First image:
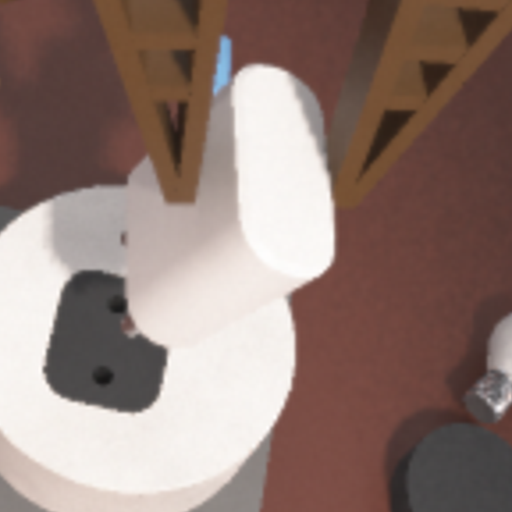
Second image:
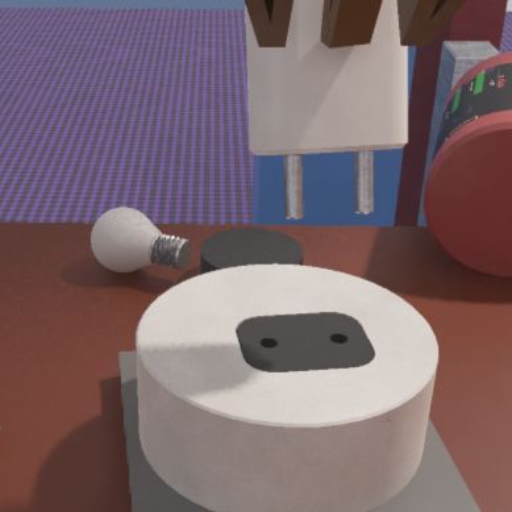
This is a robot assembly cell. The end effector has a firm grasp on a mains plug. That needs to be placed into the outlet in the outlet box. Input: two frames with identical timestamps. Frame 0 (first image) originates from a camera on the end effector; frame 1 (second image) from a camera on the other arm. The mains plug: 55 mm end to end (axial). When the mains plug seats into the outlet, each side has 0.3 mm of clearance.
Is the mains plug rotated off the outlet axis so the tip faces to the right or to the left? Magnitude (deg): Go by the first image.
20 deg left

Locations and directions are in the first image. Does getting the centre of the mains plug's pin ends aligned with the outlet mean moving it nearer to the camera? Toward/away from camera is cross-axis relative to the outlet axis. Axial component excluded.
no

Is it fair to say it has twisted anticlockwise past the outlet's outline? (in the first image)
Yes

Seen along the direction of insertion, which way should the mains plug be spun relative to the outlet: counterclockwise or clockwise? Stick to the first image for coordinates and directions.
It should be spun clockwise.
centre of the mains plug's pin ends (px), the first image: [128, 283]
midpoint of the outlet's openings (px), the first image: [110, 339]
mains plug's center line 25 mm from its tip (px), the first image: [192, 234]
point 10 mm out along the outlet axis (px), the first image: [116, 321]
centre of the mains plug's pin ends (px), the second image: [329, 215]
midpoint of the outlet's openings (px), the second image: [304, 340]
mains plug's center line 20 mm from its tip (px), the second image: [328, 132]
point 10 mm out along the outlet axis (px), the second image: [306, 308]
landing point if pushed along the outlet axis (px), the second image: [318, 340]
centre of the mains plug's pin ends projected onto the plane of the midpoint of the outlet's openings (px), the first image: [106, 354]

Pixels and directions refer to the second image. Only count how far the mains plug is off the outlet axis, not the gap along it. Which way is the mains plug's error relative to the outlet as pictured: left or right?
Right

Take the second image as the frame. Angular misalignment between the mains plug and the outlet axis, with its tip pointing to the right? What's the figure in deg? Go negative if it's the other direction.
5

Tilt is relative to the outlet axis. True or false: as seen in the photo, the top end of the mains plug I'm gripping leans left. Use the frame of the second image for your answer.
True
